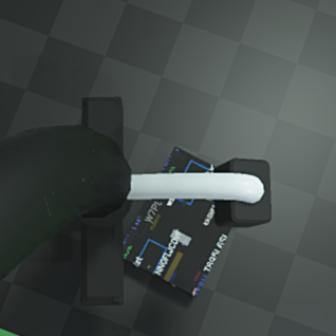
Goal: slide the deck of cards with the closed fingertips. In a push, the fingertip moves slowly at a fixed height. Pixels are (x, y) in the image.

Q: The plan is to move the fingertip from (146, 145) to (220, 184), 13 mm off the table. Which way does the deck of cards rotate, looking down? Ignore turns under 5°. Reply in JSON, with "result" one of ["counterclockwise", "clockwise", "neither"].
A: {"result": "clockwise"}
